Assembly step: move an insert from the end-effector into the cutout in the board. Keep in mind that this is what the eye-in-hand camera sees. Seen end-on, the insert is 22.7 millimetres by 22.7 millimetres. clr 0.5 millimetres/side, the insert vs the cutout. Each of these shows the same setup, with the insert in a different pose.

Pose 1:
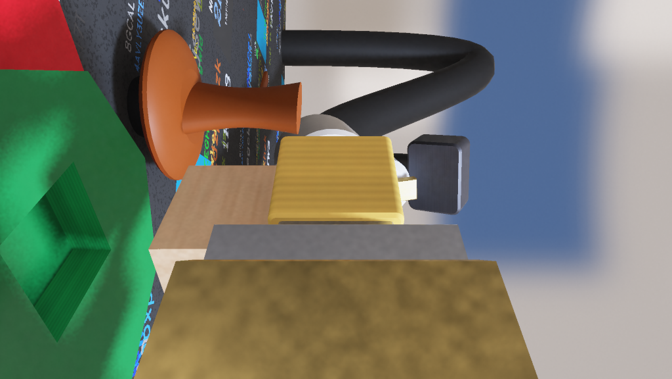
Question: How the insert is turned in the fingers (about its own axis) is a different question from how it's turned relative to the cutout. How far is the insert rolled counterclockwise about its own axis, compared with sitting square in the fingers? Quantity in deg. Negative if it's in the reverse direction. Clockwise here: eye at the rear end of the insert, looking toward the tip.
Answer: -4

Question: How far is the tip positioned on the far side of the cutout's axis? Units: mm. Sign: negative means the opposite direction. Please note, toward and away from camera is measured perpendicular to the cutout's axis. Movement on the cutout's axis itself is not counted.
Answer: 0.0

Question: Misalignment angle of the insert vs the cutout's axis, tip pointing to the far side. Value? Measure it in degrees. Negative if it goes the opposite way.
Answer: 0

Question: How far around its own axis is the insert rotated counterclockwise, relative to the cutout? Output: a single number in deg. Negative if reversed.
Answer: 0

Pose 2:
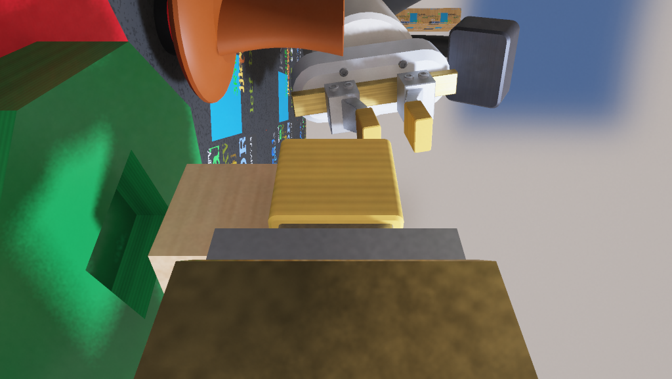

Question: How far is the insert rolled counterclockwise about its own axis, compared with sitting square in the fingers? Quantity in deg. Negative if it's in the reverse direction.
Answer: 0

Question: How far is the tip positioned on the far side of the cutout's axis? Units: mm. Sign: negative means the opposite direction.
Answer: -0.9

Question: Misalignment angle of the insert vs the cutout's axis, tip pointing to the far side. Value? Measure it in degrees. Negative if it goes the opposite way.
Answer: -2

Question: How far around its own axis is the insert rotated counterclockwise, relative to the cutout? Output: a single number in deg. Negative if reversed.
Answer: -15

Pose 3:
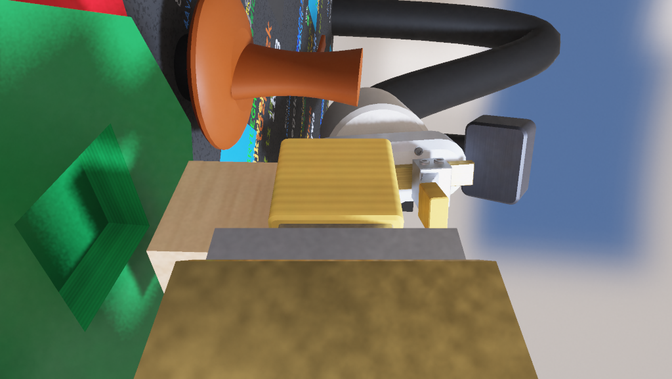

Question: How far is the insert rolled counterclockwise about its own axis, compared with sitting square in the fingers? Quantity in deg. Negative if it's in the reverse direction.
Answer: 0

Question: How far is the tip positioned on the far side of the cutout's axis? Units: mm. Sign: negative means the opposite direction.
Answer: +13.3

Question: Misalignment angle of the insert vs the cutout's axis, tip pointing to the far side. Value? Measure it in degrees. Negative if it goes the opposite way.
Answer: -3

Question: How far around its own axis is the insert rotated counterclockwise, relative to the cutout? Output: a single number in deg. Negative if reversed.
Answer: +1

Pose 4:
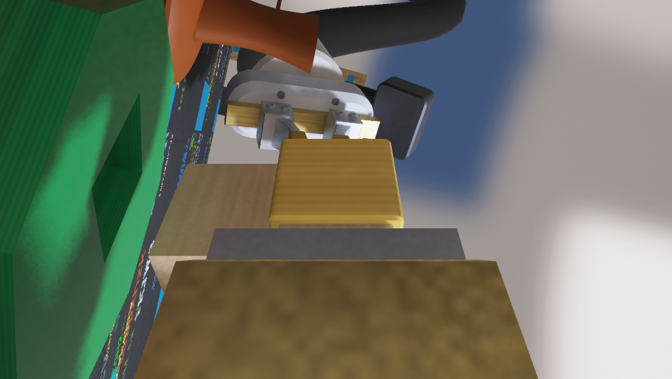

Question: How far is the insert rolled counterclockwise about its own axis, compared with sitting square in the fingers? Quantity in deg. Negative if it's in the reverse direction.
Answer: 0

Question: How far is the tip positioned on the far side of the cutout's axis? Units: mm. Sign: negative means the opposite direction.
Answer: -3.4

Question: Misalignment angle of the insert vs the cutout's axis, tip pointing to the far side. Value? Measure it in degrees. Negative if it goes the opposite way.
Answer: +14

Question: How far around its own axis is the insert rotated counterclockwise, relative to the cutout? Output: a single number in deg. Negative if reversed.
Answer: -9

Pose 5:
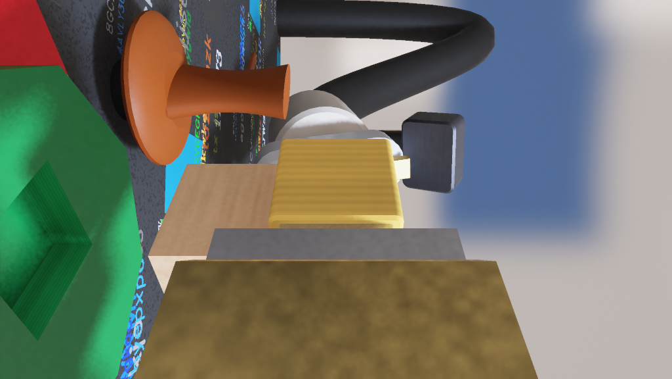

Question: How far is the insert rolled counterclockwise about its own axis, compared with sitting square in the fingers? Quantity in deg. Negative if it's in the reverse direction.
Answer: 0

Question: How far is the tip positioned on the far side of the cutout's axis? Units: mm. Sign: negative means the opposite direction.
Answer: 0.0

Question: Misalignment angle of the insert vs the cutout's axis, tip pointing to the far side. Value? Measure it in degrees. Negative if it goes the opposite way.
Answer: 0

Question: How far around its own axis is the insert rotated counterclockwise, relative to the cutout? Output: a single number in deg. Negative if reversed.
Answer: 0

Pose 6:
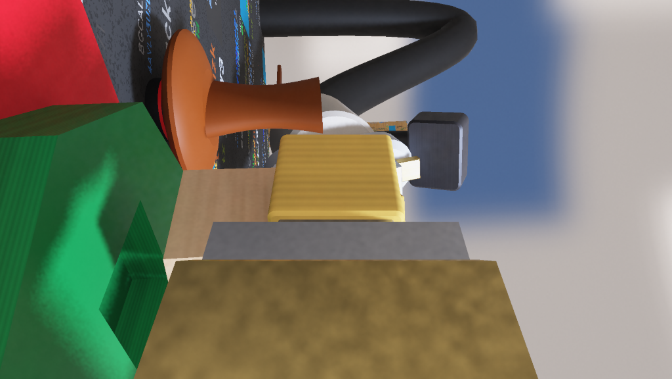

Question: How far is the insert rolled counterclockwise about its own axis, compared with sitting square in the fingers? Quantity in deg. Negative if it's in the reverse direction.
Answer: -4

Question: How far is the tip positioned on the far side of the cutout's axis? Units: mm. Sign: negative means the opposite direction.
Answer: -5.2

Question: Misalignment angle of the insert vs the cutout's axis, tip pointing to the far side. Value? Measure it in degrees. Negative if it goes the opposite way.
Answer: -6

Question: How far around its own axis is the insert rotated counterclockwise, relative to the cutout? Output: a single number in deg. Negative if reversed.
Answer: -5

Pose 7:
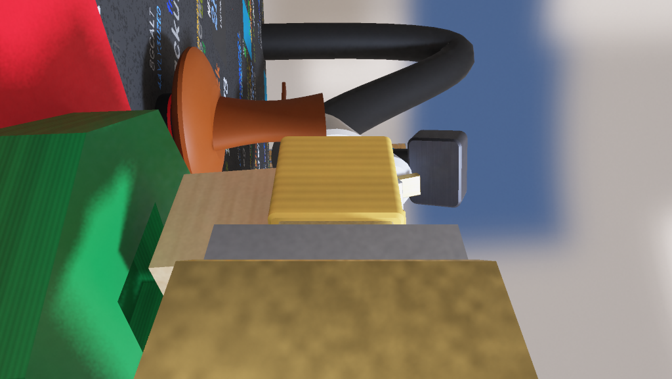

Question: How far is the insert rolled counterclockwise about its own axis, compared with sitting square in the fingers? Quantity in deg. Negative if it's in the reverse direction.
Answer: 0

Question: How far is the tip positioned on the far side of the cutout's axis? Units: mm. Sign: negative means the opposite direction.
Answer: -2.6

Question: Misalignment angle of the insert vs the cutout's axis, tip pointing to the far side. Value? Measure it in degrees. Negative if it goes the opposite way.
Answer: +5

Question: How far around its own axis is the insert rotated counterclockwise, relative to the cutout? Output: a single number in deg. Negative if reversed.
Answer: +2
